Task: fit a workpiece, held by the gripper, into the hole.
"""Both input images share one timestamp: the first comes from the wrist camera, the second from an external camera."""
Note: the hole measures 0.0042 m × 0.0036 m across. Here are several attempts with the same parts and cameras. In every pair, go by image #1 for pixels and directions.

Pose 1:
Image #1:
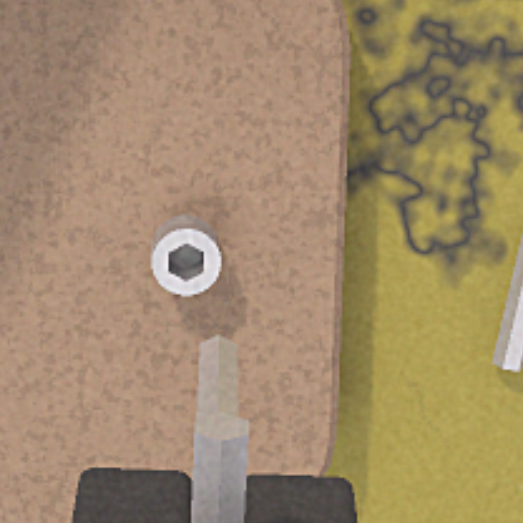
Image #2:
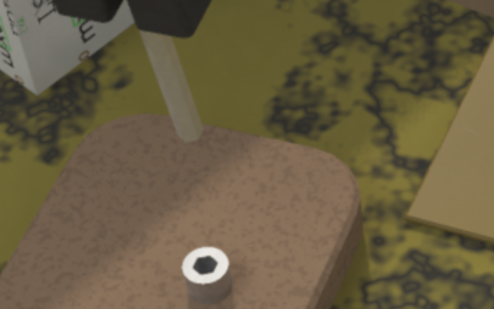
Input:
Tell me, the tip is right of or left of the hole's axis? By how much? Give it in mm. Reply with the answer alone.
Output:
Right, 2.1 mm

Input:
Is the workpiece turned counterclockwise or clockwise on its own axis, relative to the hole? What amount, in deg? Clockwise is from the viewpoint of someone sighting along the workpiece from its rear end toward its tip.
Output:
Clockwise, 1 deg

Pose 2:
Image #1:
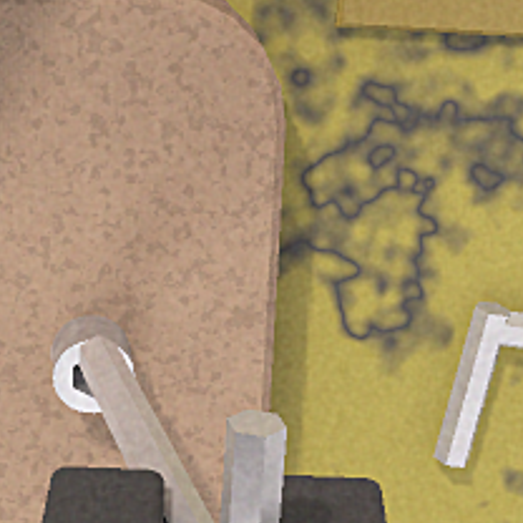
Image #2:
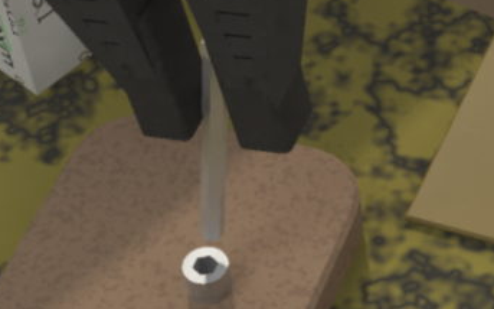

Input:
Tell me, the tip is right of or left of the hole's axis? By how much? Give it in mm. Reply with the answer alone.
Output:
Right, 0.5 mm

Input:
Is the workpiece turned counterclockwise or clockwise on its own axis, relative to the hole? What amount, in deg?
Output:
Clockwise, 1 deg

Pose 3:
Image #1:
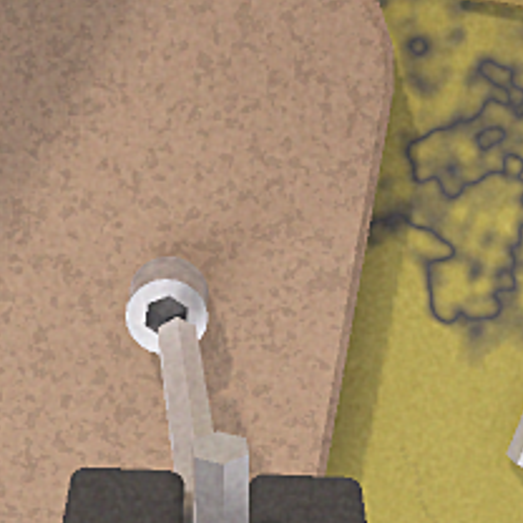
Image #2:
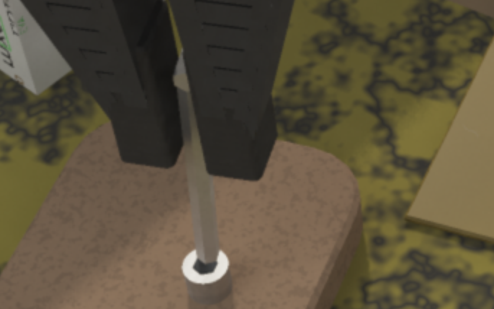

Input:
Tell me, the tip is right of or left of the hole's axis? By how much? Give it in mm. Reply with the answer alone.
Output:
Right, 1.0 mm

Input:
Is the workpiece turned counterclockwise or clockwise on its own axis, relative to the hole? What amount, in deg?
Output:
Counterclockwise, 8 deg
